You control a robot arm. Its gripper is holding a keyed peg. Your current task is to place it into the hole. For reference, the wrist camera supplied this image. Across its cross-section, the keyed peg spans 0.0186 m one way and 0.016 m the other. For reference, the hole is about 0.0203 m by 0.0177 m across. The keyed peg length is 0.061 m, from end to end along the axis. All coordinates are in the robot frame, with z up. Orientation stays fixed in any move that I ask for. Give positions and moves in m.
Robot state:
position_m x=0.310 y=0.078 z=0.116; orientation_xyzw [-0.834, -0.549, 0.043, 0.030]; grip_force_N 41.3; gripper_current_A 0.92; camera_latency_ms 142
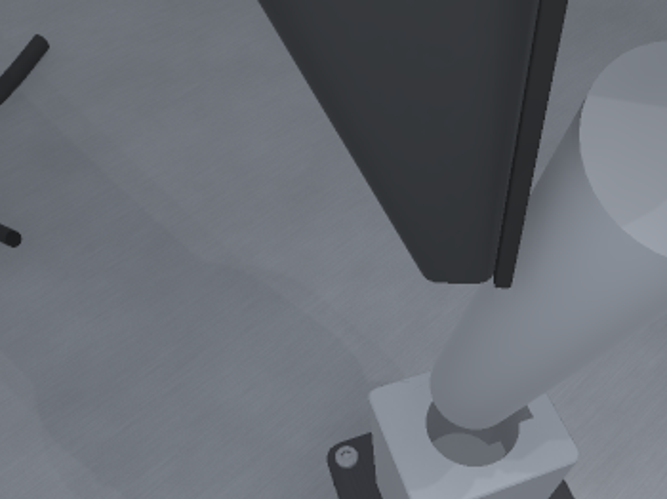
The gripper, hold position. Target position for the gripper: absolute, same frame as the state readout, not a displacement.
x=0.310 y=0.078 z=0.116

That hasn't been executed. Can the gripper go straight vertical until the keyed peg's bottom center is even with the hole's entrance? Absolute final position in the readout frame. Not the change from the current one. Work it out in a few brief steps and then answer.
Now at x=0.310 y=0.078 z=0.116
Move by x=0.000 y=0.000 z=-0.008
x: 0.310 + 0.000 = 0.310
y: 0.078 + 0.000 = 0.078
z: 0.116 - 0.008 = 0.108
Answer: x=0.310 y=0.078 z=0.108

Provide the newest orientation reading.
[-0.834, -0.549, 0.043, 0.030]
